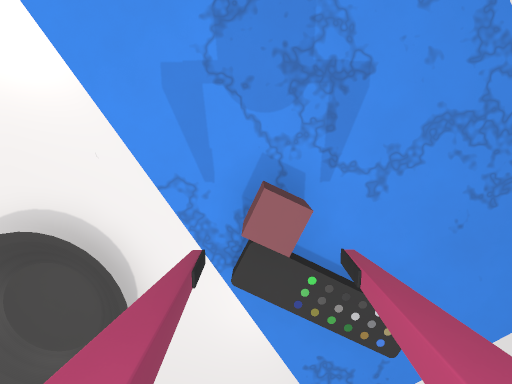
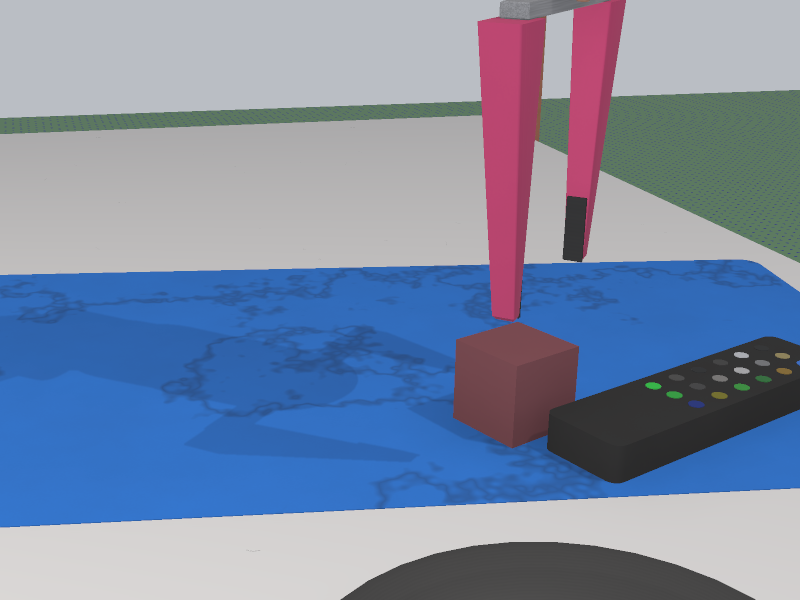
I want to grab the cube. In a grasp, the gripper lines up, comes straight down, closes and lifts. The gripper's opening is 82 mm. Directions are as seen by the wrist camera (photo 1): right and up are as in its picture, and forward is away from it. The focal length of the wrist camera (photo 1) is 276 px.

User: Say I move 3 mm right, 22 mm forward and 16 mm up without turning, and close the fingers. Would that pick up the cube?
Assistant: No

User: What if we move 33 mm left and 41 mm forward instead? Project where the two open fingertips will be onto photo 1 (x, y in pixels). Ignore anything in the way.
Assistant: (172, 243) and (280, 243)

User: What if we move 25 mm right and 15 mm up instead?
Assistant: (246, 231) and (380, 230)

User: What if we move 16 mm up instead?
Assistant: (205, 229) and (340, 228)

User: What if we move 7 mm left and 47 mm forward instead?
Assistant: (207, 242) and (313, 241)
